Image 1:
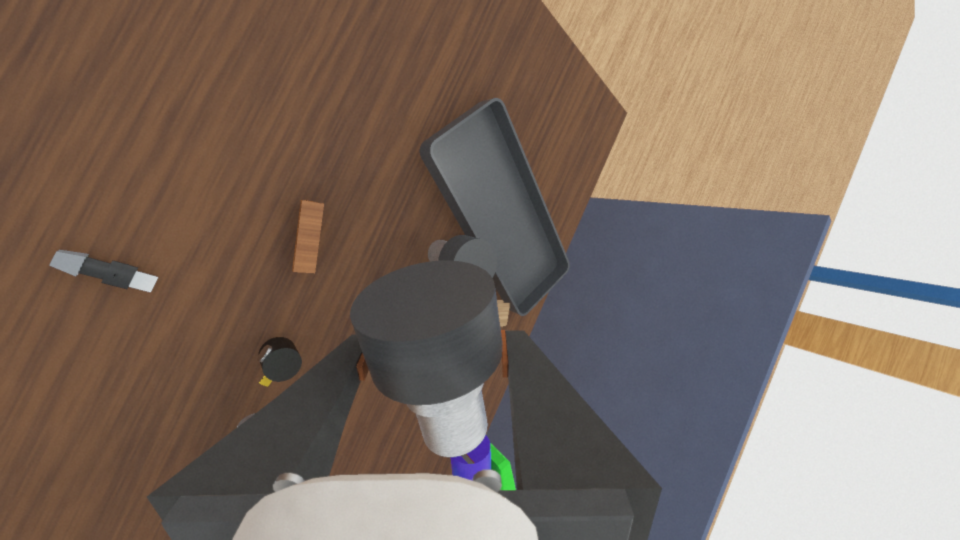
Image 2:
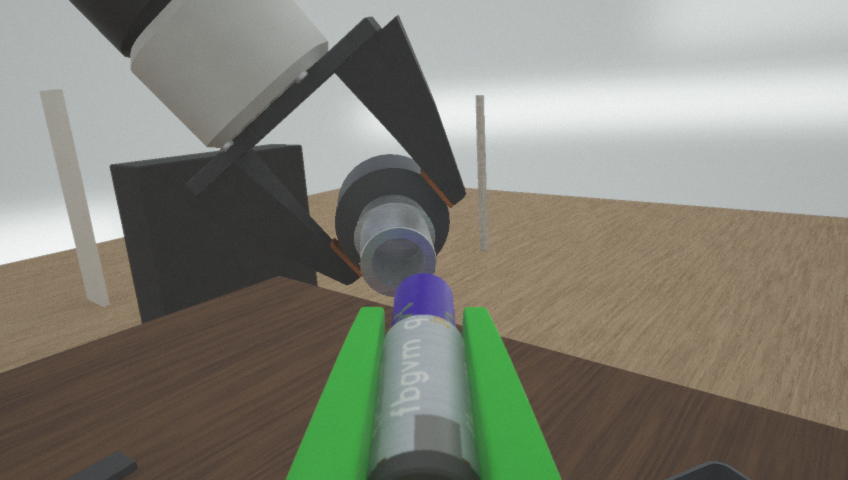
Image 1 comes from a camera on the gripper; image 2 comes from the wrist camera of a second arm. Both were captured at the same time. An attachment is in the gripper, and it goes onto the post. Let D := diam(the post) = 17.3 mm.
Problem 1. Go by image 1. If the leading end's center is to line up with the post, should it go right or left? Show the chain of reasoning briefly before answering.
Leading end at [455, 427], post at [470, 445]
Gap along the axis ≈ 19.0 mm
Pushed straight on, it lands at [458, 461]
Its miss has a component of 13.1 px left
Scale that way ≈ 2.41 px/mm
Offset = 13.1 / 2.41 = 5.4 mm
=> right

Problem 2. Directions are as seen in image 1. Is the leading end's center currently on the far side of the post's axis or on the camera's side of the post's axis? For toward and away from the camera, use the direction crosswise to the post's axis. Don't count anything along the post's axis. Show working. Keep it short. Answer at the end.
Image 1: leading end at [455, 427], post at [470, 445]
Image 2: leading end at [398, 263], post at [423, 299]
Let g be the gap along the axis, d the offset away from image 1's camera, and s the offset to the right in image 1
s ≈ -5.4 mm
In image 1 it looks 6.7 mm out along the axis: 0.63 g + 0.78 d + 0.02 s = 6.7
In image 2 it looks 11.7 mm out along the axis: 0.5 g - 0.72 d + 0.48 s = 11.7
Solving: g = 19.0 mm, d = -6.6 mm
=> camera's side

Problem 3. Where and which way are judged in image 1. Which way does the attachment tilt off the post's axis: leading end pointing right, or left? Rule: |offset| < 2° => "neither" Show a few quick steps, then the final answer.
Leading end at [455, 427]
50 mm back along its center line: [430, 323]
If it were straight, that would be at [446, 319]
The difference has a component of 16.0 px left
At about 3.09 px/mm, that's 16.0 / 3.09 = 5.2 mm
Its tail end leans asin(5.2 / 50) = 6° that way, so its leading end points right
=> right

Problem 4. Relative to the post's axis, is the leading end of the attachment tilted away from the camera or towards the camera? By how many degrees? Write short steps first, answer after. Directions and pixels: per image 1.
Leading end at [455, 427]
50 mm back along its center line: [430, 323]
If it were straight, that would be at [446, 319]
The difference has a component of 2.2 px towards the camera
At about 1.73 px/mm, that's 2.2 / 1.73 = 1.3 mm
Its tail end leans asin(1.3 / 50) = 1° that way, so its leading end points away from the camera
=> away, 1°

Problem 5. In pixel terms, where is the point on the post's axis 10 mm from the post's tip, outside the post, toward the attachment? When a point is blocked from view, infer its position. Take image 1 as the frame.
[469, 429]

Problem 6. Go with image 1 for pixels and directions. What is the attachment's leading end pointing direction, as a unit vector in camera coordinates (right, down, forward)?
[0.13, 0.87, 0.47]

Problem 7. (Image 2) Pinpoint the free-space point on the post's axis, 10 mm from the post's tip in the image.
[423, 283]

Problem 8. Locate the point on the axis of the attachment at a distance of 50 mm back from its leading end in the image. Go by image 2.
[391, 213]

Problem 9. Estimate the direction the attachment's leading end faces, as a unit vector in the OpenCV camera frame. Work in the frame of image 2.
[0.10, 0.36, -0.93]

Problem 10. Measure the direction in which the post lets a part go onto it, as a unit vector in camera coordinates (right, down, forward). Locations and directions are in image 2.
[0.00, 0.40, -0.92]

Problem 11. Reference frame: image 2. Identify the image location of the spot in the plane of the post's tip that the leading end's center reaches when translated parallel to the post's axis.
[395, 292]

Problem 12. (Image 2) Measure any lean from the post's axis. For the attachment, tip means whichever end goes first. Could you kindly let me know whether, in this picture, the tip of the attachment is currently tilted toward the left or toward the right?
The tip is tilted toward the right.

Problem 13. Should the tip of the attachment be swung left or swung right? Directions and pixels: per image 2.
It should be swung left.
